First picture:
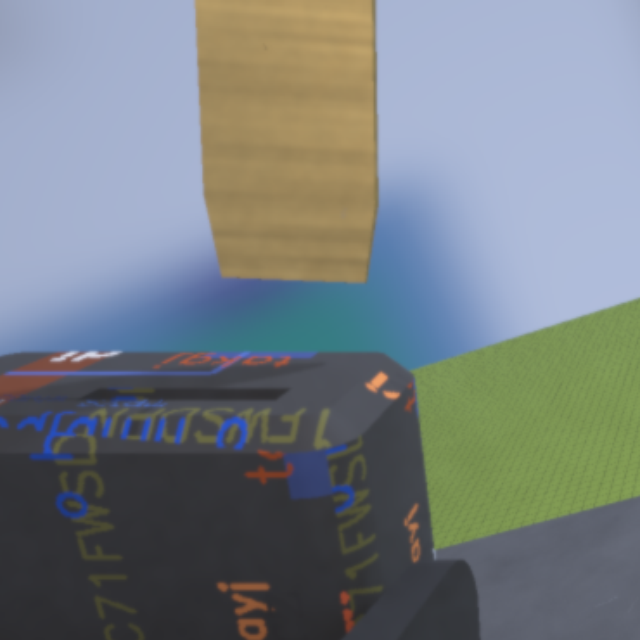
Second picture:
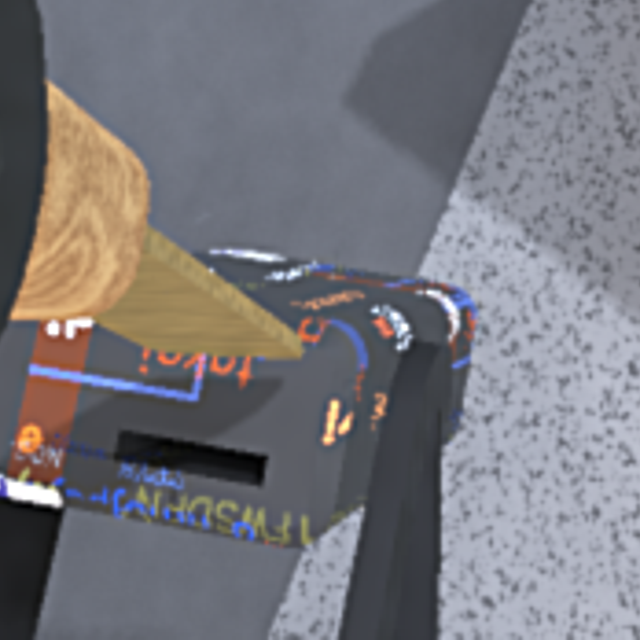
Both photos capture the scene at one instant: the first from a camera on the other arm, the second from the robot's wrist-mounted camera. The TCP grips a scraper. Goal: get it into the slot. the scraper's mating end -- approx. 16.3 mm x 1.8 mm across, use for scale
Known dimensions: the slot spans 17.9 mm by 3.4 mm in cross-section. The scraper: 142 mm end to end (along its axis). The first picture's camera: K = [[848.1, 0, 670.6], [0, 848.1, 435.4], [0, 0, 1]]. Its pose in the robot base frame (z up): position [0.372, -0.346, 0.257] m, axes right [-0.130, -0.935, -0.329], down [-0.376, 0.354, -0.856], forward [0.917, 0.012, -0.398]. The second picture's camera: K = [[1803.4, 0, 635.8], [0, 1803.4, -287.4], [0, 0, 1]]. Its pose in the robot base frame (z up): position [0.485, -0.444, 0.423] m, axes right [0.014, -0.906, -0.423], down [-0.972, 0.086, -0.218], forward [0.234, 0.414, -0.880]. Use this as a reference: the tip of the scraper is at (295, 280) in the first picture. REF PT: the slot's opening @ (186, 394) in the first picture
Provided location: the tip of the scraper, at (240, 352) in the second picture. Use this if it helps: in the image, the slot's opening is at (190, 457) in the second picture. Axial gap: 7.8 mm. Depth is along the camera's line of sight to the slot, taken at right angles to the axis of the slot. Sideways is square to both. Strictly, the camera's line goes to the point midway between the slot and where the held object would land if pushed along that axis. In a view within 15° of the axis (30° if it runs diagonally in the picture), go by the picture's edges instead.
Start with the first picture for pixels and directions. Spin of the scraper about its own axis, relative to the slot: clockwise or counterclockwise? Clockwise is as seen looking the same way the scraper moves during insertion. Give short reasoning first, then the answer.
Across its tip, its midline runs from (223, 277) to (365, 283)
Matched to the slot, that would run from (227, 277) to (363, 283)
So it's rolled about 7° counterclockwise
Answer: counterclockwise
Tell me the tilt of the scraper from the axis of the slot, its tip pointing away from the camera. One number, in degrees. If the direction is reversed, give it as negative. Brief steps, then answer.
If it were straight, the scraper would be seen about 80° from end-on
It's seen about 91° from end-on
Its back end leans 91 - 80 = 11° away from the camera, so its tip points towards the camera
Answer: -11
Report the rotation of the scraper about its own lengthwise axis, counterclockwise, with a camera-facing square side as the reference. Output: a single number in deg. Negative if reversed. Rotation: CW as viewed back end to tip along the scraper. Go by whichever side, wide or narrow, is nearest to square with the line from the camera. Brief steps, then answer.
Across its tip, its midline runs from (223, 277) to (365, 283)
Square to the camera, that would run from (218, 277) to (367, 283)
So it's rolled about 16° clockwise
Answer: -16
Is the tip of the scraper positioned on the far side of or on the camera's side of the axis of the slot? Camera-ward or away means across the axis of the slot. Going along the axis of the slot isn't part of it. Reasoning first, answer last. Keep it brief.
The first picture: tip at (295, 280), slot at (186, 394)
The second picture: tip at (240, 352), slot at (190, 457)
Let g be the gap along the axis, d the offset away from the first picture's camera, and s the offset to the right in the first picture
s ≈ 11.2 mm
In the first picture it looks 9.8 mm out along the axis: 0.96 g + 0.28 d - 0.02 s = 9.8
In the second picture it looks -8.1 mm across the axis (down is positive): -1.0 d + 0.08 s = -8.1
Solving: g = 7.8 mm, d = 9.0 mm
Answer: far side
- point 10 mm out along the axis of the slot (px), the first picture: (161, 285)
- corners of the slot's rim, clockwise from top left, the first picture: (75, 400), (99, 388), (291, 388), (275, 400)
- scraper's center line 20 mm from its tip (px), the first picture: (289, 74)
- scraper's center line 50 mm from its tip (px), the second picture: (114, 276)
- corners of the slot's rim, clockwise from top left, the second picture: (119, 429), (268, 455), (262, 487), (113, 460)
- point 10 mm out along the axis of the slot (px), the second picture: (159, 471)
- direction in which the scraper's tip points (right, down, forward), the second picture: [0.02, 0.45, 0.89]
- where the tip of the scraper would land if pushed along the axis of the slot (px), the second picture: (261, 346)
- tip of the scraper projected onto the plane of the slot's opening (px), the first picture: (307, 354)
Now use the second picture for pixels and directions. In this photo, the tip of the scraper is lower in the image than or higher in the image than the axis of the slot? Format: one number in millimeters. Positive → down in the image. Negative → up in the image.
-8.8
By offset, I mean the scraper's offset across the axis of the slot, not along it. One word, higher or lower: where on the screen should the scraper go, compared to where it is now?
lower
